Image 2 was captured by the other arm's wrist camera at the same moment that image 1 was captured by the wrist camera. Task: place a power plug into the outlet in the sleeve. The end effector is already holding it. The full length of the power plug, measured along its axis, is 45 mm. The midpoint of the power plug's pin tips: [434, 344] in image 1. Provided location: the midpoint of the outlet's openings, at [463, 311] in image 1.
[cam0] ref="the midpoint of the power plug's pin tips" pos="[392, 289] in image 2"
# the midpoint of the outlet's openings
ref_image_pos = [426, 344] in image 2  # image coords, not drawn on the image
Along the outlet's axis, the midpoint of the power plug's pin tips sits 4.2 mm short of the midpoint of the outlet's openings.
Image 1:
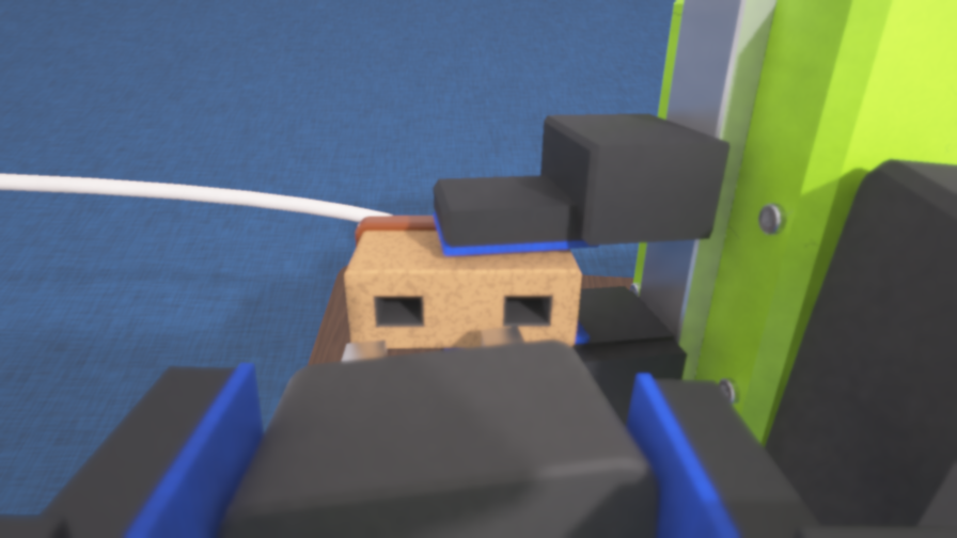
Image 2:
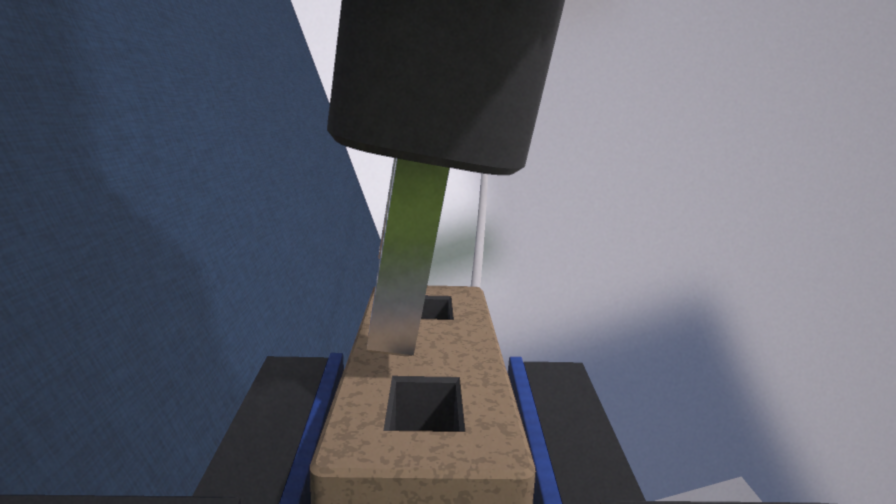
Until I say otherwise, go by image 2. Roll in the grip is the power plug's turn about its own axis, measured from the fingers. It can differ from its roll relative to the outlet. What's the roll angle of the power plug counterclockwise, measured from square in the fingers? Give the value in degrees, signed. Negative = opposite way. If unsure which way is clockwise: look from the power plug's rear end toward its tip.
+7
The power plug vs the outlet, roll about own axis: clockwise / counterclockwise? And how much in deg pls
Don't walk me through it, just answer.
counterclockwise, 4°
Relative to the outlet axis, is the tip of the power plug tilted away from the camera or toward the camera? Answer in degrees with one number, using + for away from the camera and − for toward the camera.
+5
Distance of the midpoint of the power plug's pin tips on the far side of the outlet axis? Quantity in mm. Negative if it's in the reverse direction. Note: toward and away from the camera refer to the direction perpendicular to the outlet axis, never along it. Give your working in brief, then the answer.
Image 2: tip at [392, 289], outlet at [426, 344]
Image 1: tip at [434, 344], outlet at [463, 311]
Let g be the gap along the axis, d the offset away from image 2's camera, and s the offset to the right in image 2
s ≈ -3.8 mm
In image 2 it looks 5.9 mm out along the axis: 0.91 g + 0.42 d + 0.02 s = 5.9
In image 1 it looks -4.9 mm across the axis (right is positive): -1.0 d - 0.03 s = -4.9
Solving: g = 4.3 mm, d = 5.0 mm
Final answer: +5.0
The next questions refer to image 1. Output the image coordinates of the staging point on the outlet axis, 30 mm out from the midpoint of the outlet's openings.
[464, 432]
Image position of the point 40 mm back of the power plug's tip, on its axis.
[446, 513]
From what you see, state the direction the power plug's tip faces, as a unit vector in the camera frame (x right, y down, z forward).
[-0.11, -0.28, 0.96]
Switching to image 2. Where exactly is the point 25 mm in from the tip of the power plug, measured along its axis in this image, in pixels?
[433, 51]
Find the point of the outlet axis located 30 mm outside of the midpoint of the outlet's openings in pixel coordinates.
[435, 33]
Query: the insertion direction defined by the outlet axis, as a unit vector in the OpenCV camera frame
[-0.04, 0.97, 0.25]
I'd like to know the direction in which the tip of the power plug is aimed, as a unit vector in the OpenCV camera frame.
[-0.19, 0.93, 0.32]
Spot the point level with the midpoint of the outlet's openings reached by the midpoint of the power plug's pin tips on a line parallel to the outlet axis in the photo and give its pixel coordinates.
[392, 325]
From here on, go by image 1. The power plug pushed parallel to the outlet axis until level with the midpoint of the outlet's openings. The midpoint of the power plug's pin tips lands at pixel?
[435, 331]
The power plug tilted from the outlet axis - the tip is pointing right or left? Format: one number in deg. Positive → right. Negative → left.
-4
